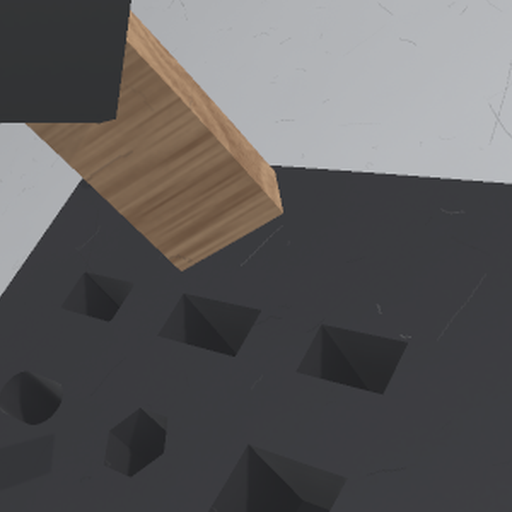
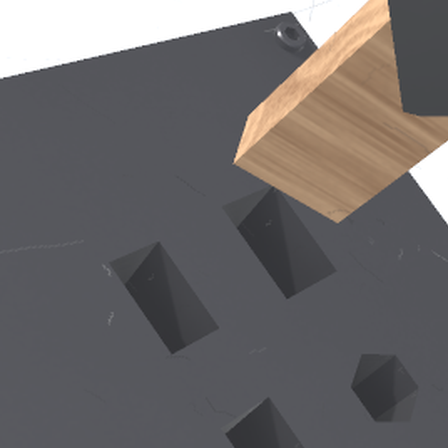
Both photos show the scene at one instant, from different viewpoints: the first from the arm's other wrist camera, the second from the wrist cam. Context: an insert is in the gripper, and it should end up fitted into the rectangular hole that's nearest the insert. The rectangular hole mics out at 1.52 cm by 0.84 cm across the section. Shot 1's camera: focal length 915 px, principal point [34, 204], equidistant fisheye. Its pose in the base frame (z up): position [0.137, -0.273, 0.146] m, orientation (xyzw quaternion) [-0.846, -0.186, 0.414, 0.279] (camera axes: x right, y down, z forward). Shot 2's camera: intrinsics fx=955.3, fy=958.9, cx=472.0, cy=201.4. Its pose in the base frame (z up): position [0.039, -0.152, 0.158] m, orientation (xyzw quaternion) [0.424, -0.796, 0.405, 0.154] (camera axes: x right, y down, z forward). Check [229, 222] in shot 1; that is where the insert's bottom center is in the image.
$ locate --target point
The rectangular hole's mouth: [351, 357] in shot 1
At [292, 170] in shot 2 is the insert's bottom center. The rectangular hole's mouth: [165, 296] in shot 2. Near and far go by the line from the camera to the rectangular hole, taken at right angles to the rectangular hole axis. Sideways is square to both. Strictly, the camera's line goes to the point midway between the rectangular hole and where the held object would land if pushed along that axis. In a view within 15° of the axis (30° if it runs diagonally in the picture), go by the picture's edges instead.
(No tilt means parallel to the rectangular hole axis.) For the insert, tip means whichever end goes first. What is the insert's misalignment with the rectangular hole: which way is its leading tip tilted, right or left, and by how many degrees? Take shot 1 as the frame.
Right, 5 degrees
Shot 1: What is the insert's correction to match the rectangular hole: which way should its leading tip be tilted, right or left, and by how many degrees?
Left, 5 degrees
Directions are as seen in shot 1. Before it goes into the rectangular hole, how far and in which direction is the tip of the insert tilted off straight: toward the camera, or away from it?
4° toward the camera
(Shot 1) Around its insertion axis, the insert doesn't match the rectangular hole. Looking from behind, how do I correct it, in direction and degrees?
Clockwise by 39°
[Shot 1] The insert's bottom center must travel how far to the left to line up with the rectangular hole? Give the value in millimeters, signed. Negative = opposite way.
-2.2
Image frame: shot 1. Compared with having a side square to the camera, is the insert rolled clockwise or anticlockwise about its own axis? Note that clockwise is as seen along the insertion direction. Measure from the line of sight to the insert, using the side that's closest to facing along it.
Clockwise
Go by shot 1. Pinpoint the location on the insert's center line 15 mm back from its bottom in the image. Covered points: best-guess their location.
[151, 141]
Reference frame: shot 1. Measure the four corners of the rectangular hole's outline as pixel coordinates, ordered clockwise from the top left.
[321, 324], [408, 342], [382, 394], [295, 372]
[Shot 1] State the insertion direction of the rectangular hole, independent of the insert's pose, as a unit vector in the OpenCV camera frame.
[0.60, 0.63, 0.50]
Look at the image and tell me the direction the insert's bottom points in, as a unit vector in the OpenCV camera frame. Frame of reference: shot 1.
[0.67, 0.60, 0.43]
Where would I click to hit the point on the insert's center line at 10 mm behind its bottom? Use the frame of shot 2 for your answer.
[341, 128]
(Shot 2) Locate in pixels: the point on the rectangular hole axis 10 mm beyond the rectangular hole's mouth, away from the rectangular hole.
[194, 261]
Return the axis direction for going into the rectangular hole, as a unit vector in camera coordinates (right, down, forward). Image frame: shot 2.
[-0.59, 0.51, 0.63]
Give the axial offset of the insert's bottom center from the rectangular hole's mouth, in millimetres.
33.0 mm
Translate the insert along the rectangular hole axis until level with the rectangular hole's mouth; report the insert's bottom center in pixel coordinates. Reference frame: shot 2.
[180, 298]
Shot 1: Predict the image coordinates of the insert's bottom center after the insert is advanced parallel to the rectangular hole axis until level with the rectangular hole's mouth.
[338, 367]
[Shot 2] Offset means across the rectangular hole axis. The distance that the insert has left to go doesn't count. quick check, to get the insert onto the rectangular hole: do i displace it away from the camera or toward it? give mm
toward the camera, 1.3 mm
